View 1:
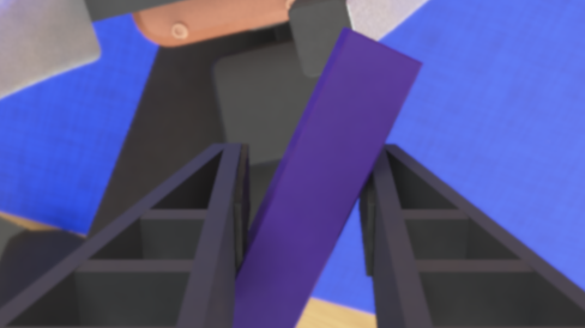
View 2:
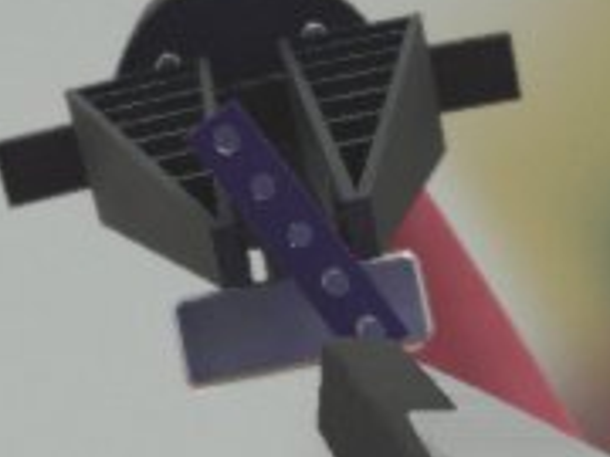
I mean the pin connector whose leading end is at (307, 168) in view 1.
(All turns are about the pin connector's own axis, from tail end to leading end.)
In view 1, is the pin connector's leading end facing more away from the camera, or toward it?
away

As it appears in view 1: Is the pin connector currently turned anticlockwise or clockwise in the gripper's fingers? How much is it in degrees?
clockwise, 24.9°

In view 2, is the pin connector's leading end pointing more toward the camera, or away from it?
toward
